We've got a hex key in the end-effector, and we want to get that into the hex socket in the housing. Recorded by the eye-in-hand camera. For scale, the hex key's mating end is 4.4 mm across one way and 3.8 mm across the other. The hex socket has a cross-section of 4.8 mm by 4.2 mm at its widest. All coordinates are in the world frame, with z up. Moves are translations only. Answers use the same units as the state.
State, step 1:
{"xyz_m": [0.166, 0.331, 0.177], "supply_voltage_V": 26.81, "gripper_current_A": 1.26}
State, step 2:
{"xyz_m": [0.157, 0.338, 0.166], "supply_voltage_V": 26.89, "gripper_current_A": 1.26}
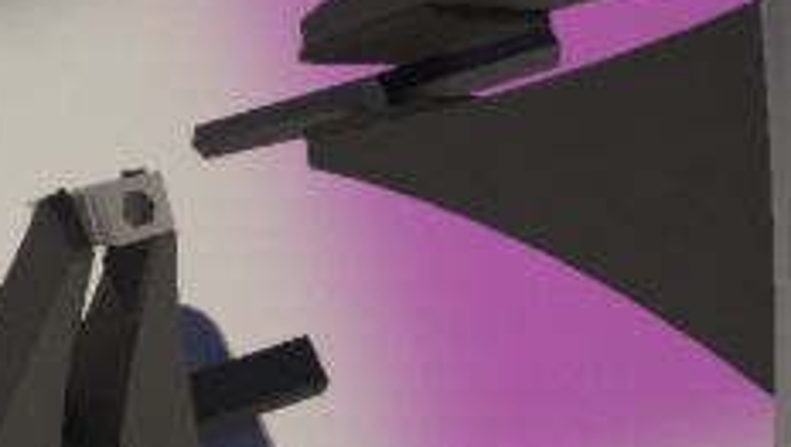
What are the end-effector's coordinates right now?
[0.157, 0.338, 0.166]
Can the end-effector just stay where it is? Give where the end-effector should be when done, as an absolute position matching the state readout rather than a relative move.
[0.157, 0.338, 0.166]
